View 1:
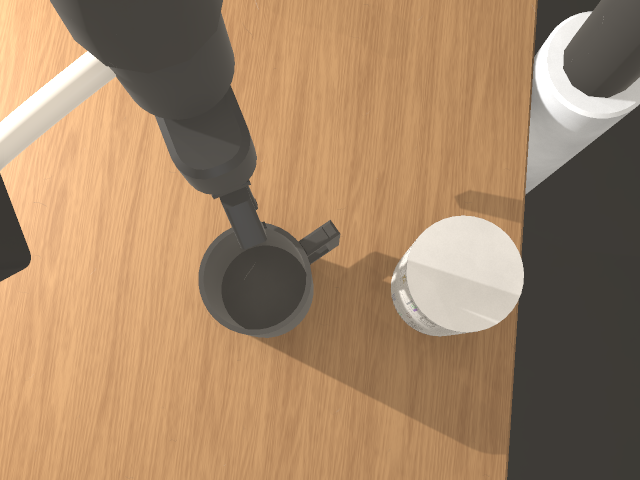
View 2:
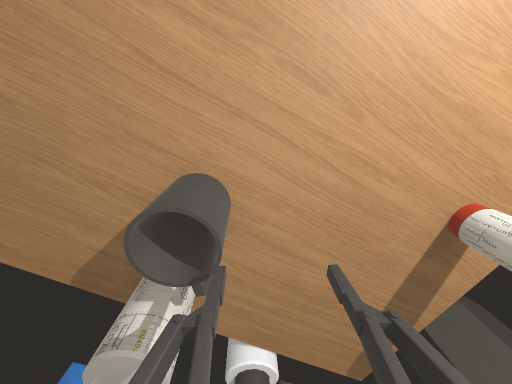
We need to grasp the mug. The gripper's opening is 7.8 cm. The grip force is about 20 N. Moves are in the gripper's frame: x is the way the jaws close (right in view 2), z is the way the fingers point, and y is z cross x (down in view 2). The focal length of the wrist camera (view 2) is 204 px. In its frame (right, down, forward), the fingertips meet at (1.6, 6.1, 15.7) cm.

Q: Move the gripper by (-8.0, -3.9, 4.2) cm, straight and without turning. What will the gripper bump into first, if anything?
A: The mug

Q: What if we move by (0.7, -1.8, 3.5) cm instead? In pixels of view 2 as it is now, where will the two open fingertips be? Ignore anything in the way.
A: (237, 226) and (323, 226)

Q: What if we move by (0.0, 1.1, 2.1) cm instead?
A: (229, 263) and (316, 262)

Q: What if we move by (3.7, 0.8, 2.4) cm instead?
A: (270, 258) and (356, 257)

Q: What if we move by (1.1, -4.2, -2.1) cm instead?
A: (239, 240) and (367, 239)

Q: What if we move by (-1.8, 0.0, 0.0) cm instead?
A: (202, 271) and (304, 270)

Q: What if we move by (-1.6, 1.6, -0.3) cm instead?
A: (205, 291) and (305, 289)

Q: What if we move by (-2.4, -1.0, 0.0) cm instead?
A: (193, 261) and (297, 260)

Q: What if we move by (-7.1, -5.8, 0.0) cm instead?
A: (112, 201) and (233, 202)
